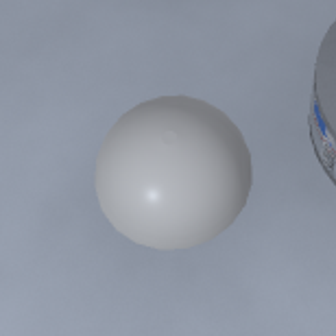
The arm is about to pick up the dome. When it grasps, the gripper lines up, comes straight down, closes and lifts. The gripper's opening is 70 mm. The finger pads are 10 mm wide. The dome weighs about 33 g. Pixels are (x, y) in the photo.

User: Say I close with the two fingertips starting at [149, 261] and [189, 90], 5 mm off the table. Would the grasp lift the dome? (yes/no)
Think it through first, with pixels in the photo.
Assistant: Way in: clear.
The fingers overlap it by 24 mm from their tips.
Width at the pads: 57 mm
Once gripped, the pads press on it about 15° from head-on.
Weight: about 33 g
Center of mass: [172, 160], 1 mm horizontally from the middle of where it's gripped
The pads can hold that.
Answer: yes
